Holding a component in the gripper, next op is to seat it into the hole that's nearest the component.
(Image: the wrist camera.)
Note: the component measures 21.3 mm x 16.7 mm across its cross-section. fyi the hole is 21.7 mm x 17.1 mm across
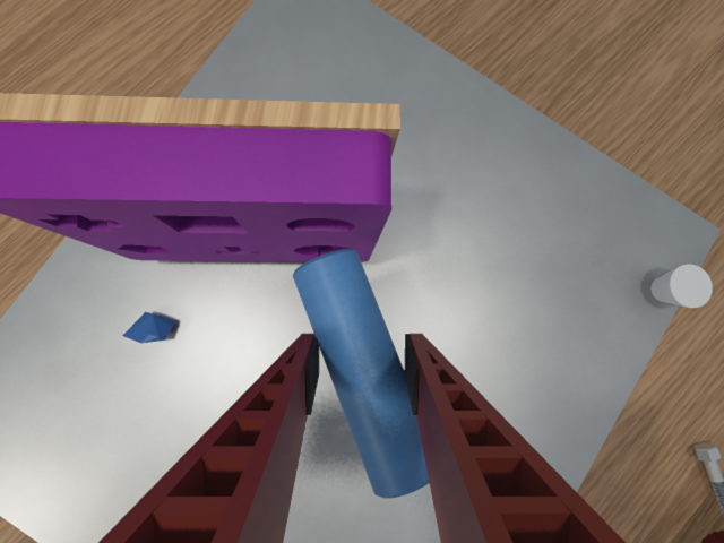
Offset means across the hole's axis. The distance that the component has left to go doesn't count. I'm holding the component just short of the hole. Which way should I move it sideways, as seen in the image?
Left.
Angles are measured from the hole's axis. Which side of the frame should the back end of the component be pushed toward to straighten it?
Left
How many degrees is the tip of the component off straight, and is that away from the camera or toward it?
2°, away from the camera
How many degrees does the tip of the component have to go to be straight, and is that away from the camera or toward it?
2°, toward the camera
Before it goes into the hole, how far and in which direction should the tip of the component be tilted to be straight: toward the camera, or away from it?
2° toward the camera
